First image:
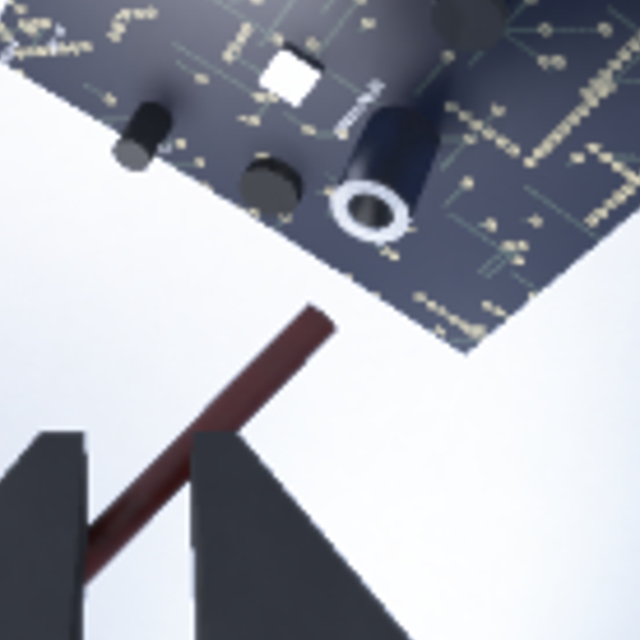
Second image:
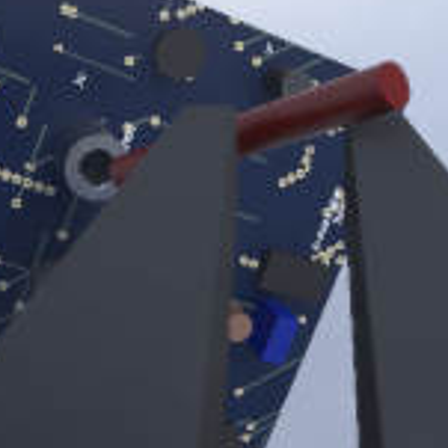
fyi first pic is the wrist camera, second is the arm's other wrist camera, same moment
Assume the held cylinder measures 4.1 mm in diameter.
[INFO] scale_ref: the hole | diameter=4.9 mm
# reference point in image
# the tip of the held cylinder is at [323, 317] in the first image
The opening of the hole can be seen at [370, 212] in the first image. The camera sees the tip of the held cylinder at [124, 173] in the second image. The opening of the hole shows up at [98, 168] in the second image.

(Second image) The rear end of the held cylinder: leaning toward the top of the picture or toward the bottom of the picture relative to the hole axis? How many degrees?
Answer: up, 21°

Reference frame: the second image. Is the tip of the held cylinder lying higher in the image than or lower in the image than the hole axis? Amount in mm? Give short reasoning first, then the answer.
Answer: Tip at [124, 173], hole at [98, 168]
Gap along the axis ≈ 13.6 mm
Pushed straight in, it lands at [101, 148]
Its miss has a component of 19.7 px toward the top of the picture
Scale that way ≈ 7.73 px/mm
Offset = 19.7 / 7.73 = 2.5 mm
Answer: higher, 2.5 mm

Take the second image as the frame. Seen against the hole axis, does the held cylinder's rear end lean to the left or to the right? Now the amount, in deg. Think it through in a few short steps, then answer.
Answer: Tip at [124, 173]
30 mm back along its center line: [320, 109]
If it were straight, that would be at [203, 259]
The difference has a component of 139.6 px to the right
At about 11.2 px/mm, that's 139.6 / 11.2 = 12.5 mm
Its rear end leans asin(12.5 / 30) = 25° that way, so its tip points to the left
Answer: right, 25°
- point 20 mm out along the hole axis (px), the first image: [311, 348]
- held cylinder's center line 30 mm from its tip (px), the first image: [112, 530]
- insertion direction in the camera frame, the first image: [0.38, -0.78, 0.50]
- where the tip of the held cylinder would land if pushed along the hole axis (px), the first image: [362, 227]

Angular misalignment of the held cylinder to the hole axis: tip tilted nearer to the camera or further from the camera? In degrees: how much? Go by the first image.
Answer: nearer, 27°

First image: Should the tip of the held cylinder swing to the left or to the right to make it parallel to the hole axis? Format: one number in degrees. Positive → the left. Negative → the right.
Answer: 21

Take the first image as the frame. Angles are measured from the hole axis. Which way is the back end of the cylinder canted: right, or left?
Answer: It's canted left.
